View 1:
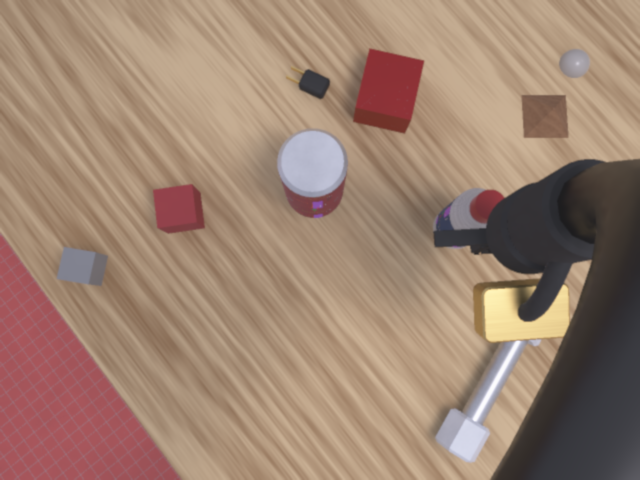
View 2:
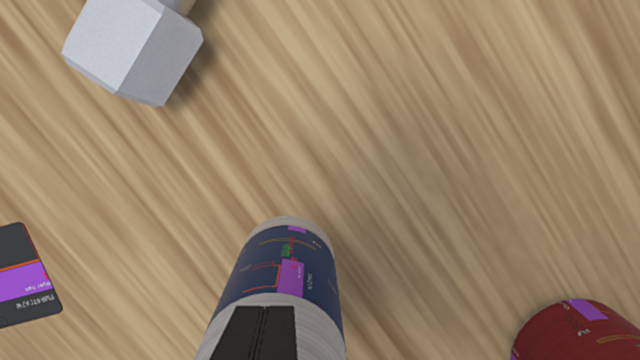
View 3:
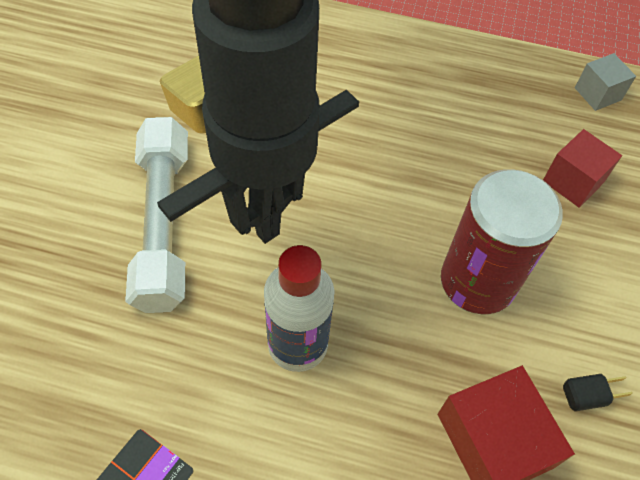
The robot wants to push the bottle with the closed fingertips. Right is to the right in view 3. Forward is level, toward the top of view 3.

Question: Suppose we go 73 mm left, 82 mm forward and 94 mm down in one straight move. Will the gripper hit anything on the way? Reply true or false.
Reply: false
